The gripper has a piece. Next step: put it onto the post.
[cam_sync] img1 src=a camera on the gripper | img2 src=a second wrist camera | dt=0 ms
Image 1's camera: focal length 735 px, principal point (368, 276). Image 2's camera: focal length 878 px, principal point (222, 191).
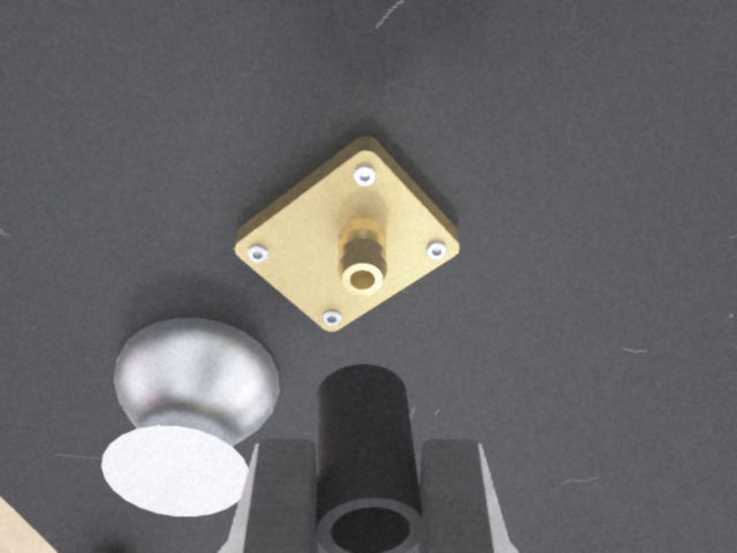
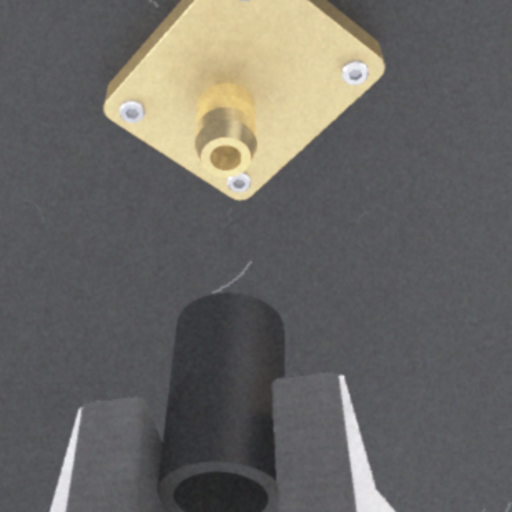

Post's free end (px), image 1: (362, 279)
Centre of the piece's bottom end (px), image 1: (361, 395)
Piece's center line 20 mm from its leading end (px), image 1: (367, 478)
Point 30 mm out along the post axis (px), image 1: (362, 366)
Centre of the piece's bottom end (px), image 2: (230, 328)
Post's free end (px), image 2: (225, 158)
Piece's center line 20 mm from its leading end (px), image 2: (224, 431)
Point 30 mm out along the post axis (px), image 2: (224, 261)
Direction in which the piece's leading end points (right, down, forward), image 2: [0.05, -0.65, 0.76]
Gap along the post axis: 42.1 mm
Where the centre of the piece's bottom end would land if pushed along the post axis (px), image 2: (230, 173)
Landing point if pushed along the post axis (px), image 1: (361, 267)
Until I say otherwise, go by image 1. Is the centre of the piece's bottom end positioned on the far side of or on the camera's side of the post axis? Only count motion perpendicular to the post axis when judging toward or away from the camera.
Camera's side
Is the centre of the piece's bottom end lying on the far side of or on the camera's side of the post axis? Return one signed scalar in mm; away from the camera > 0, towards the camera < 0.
-4.0
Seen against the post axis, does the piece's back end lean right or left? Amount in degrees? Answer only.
3° right
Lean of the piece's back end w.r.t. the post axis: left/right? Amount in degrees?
3° right
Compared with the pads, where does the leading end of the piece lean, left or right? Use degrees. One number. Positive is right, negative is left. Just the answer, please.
-3
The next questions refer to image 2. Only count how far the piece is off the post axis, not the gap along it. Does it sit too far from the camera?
Yes.
